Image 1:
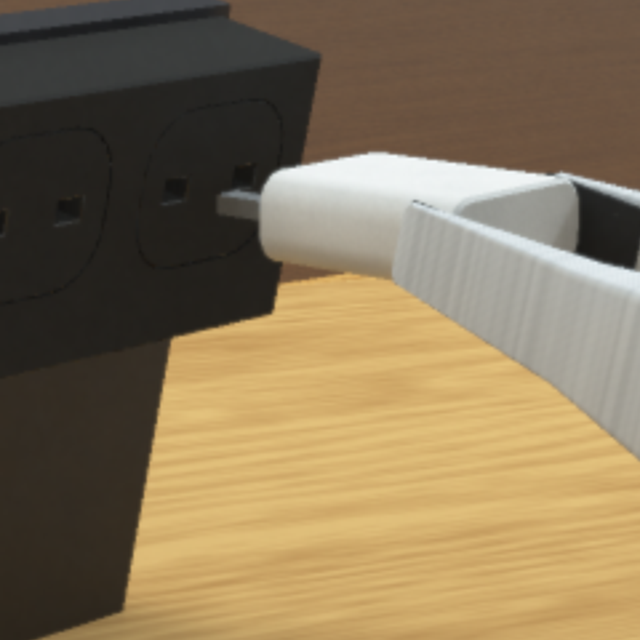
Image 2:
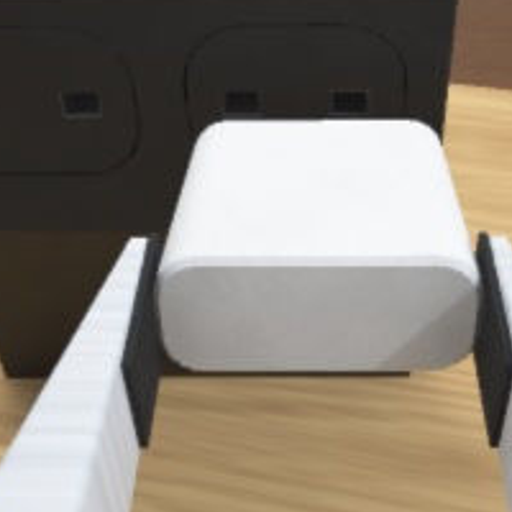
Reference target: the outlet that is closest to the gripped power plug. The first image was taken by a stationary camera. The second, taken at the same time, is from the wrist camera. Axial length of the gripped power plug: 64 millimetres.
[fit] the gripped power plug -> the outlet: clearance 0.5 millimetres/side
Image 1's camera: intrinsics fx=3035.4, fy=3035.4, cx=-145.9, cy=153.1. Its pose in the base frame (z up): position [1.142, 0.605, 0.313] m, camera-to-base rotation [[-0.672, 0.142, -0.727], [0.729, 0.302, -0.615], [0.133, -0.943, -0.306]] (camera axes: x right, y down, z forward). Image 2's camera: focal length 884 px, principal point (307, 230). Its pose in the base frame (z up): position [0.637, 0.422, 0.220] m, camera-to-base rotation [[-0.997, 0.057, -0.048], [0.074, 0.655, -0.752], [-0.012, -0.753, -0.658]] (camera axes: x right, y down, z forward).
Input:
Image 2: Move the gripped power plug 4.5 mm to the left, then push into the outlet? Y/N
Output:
No. Tilt the gripped power plug's back end 12 deg further from the camera, pivoting on its leading end. Then make that move, and push it straight in.
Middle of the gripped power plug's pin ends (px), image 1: (259, 195)
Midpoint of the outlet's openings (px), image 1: (211, 183)
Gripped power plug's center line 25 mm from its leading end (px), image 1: (355, 210)
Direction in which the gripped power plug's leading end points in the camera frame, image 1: [-0.68, -0.11, 0.72]
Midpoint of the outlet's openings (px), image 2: (295, 103)
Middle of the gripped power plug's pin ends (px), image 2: (317, 130)
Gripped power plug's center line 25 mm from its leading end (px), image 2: (317, 187)
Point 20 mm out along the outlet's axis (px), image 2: (293, 163)
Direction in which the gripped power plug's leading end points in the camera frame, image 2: [0.01, -0.49, 0.87]
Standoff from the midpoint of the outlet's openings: 9.6 mm
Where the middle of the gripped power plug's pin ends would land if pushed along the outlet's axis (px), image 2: (317, 103)
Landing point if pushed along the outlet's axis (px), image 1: (225, 180)
